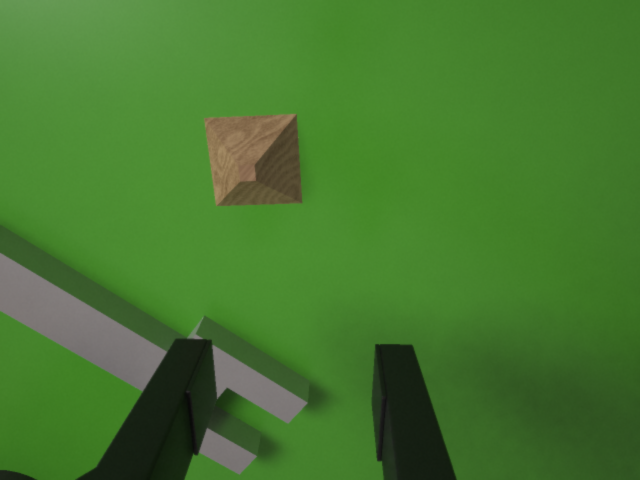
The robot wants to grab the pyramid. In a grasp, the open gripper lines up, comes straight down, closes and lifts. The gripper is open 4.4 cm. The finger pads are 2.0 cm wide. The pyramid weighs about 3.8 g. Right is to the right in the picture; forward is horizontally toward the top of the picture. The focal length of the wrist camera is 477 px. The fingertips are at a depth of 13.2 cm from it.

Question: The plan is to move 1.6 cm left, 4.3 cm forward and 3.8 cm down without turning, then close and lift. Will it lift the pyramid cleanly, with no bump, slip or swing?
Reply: No

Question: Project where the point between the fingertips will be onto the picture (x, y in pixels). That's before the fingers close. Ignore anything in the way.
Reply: (249, 183)

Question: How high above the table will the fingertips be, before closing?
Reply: 2.1 cm

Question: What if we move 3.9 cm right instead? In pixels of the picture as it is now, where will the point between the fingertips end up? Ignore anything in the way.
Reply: (435, 374)

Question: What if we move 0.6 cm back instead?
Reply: (294, 387)
